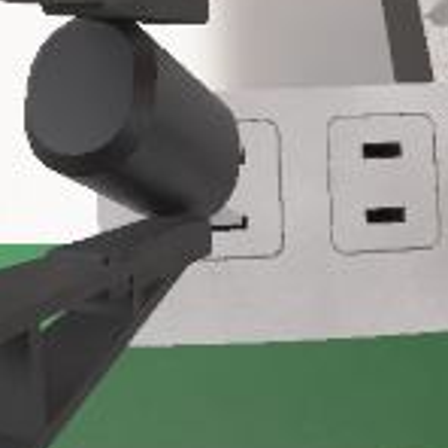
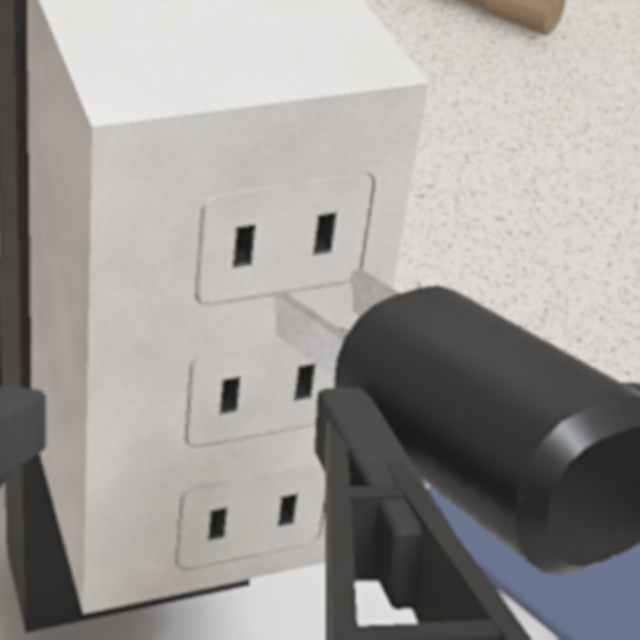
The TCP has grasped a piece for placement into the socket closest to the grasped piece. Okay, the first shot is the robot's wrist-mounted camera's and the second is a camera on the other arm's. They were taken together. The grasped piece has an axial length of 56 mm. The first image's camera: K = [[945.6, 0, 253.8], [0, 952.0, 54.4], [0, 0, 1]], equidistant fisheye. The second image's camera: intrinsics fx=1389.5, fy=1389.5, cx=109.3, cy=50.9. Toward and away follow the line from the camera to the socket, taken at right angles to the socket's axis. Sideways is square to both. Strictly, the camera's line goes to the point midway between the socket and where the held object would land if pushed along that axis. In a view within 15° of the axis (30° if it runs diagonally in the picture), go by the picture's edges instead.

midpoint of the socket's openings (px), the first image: (225, 189)
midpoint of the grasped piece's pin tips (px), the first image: (226, 186)
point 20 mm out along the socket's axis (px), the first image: (224, 184)
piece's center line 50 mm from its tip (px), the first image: (102, 101)
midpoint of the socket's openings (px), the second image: (284, 240)
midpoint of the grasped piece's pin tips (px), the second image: (317, 300)
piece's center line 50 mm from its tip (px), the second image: (571, 467)
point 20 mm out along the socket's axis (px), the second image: (335, 333)
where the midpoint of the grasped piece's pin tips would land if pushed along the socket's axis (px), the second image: (284, 241)
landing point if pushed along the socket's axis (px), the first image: (227, 189)
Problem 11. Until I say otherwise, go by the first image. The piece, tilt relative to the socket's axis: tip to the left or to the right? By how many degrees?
right, 18.4°
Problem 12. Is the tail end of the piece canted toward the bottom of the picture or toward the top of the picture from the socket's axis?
up
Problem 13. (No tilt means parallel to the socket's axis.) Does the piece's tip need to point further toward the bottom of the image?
No
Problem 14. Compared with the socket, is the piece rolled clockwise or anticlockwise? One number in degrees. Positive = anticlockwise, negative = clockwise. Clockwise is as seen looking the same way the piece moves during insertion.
-0.3
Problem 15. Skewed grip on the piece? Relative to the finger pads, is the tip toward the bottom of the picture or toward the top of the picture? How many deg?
down, 19.7°
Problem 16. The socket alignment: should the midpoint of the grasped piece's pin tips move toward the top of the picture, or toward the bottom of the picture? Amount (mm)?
0.0 mm
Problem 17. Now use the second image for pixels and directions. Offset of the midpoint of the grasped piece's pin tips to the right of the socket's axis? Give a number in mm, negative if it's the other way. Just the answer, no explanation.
-0.1
